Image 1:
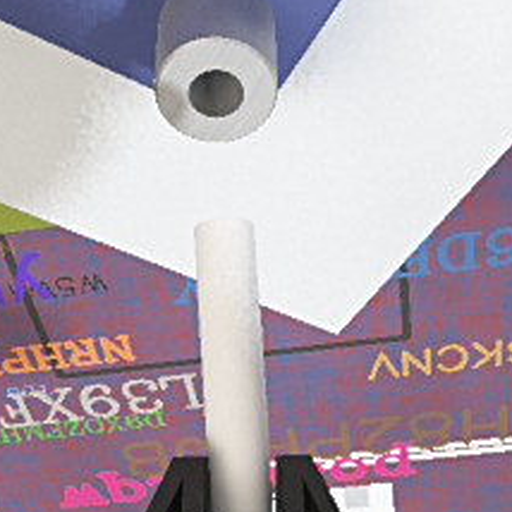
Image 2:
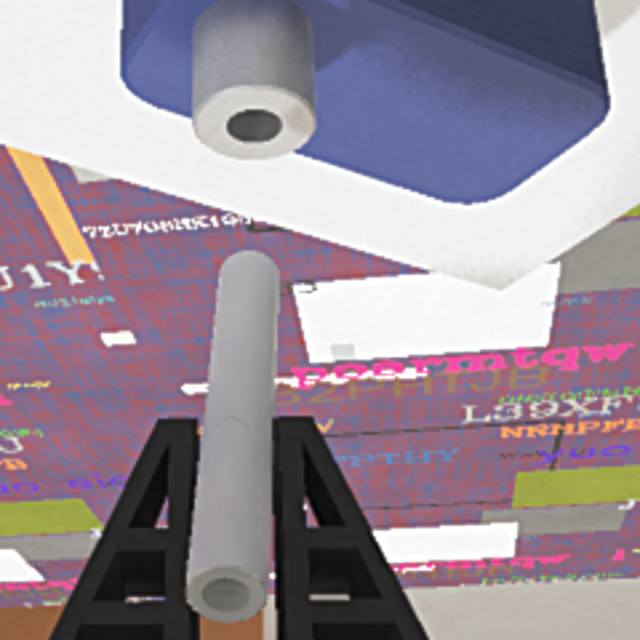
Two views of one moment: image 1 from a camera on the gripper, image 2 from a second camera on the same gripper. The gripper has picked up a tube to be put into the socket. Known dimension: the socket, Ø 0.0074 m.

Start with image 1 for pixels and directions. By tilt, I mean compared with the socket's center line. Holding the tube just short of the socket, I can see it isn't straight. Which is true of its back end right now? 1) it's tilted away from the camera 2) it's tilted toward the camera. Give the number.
1

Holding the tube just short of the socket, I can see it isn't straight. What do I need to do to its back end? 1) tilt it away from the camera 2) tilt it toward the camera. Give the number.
2

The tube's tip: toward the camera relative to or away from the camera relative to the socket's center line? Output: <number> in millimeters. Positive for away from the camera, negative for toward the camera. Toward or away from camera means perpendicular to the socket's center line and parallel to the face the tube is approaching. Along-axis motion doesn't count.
2.0

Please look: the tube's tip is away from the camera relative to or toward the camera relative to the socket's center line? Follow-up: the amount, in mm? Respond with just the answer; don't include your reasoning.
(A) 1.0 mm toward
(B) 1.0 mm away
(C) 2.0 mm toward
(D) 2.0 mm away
D

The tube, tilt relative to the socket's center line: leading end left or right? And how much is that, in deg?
4° left

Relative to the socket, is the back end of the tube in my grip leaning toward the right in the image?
Yes
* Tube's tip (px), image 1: (224, 227)
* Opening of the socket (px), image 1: (216, 94)
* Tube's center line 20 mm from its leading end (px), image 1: (234, 393)
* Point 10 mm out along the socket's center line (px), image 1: (215, 142)
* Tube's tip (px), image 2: (249, 276)
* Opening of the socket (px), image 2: (254, 126)
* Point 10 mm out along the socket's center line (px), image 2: (255, 191)
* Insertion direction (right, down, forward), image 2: [0.00, -0.91, 0.42]
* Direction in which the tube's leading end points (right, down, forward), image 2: [0.06, -0.59, 0.80]
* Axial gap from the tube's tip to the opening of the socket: 23.4 mm
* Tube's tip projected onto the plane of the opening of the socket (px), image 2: (246, 116)
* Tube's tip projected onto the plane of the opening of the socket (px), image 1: (224, 107)

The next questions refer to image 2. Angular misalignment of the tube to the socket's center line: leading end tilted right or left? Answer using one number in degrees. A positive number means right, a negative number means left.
3

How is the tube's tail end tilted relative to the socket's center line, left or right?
Left
